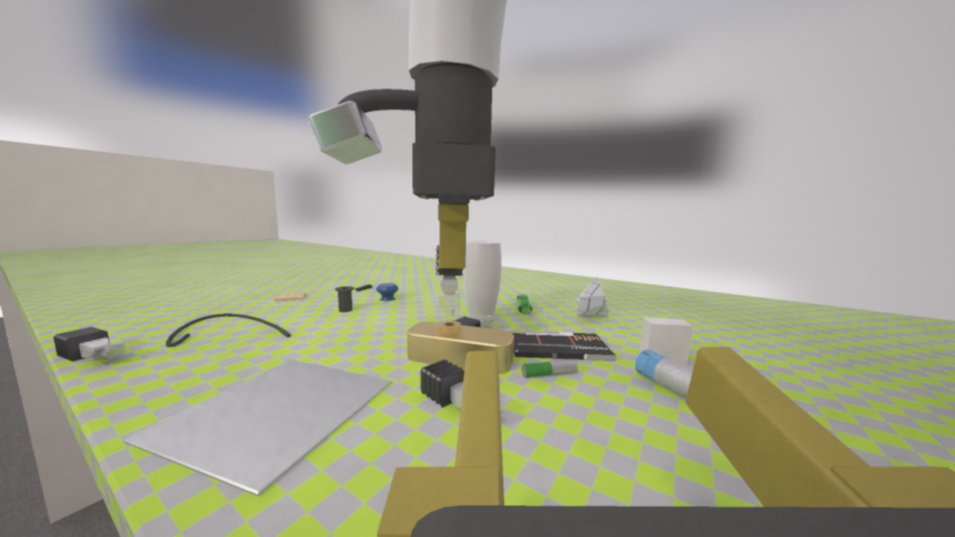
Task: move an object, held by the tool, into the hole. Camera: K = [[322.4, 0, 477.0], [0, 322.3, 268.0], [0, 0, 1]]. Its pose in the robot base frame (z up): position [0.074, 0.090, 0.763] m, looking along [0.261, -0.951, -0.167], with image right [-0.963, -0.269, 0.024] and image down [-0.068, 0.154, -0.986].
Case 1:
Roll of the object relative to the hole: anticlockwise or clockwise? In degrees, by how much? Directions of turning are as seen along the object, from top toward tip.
Can't tell exactly from this view: probably between 6 degrees clockwise and 40 degrees anticlockwise. A closer look or another angle would help.
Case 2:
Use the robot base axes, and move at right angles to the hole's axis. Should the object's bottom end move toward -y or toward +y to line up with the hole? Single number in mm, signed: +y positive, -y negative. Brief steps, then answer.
Move to the right ≈ 0.8 mm, along [-0.94, -0.35, 0.00]
Move further from the camera ≈ -5.8 mm, along [0.35, -0.94, 0.00]
y: 0.8 × -0.35 + -5.8 × -0.94 = 5.2 mm
Final answer: 5.2
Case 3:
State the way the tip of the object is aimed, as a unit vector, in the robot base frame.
[0.00, 0.00, -1.00]
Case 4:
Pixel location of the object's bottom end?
(449, 315)
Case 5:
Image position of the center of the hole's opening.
(449, 324)
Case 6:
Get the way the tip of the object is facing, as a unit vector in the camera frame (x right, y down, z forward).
[-0.02, 0.99, 0.17]
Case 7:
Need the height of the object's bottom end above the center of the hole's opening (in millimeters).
6.5 mm
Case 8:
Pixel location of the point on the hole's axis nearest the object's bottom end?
(449, 317)
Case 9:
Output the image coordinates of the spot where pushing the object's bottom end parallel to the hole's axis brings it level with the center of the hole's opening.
(449, 322)
